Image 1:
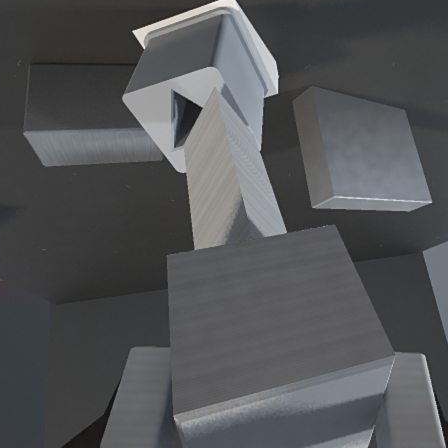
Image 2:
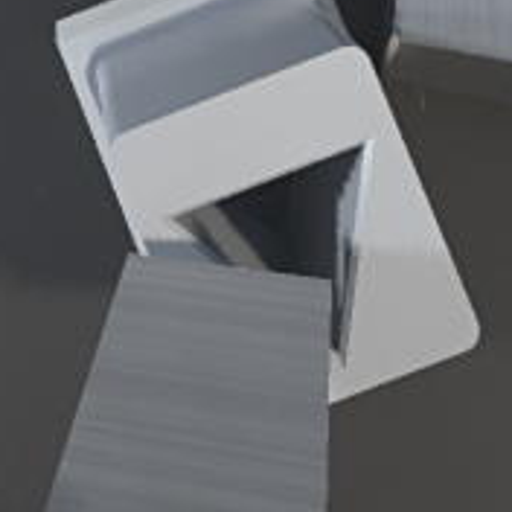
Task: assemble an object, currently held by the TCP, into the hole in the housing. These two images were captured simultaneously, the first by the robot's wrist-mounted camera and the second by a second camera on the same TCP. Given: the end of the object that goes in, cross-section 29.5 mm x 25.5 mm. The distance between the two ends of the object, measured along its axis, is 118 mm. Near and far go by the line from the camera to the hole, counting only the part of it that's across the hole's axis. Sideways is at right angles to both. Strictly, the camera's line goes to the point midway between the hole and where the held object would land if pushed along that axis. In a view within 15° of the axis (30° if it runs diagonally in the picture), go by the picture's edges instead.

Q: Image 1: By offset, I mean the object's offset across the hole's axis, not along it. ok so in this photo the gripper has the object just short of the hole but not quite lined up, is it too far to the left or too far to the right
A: too far to the right
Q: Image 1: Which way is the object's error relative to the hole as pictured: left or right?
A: Right
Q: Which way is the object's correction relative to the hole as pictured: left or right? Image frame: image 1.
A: Left
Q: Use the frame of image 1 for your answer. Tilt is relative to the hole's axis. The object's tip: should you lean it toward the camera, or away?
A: toward
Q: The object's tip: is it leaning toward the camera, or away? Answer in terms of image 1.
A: away
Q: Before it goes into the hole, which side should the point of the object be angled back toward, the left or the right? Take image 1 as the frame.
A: It should be angled back toward the right.
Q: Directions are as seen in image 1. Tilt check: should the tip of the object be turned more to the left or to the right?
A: right
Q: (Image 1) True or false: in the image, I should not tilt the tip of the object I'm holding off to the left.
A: True
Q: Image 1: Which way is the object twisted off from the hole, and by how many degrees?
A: Clockwise, 22°
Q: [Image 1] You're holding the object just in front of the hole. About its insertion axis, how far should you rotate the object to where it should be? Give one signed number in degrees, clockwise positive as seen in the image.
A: -22°
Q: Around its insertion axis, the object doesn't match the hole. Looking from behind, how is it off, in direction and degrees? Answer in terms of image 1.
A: Clockwise by 22°
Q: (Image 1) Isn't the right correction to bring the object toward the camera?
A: No
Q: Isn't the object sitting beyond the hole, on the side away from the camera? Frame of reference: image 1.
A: No
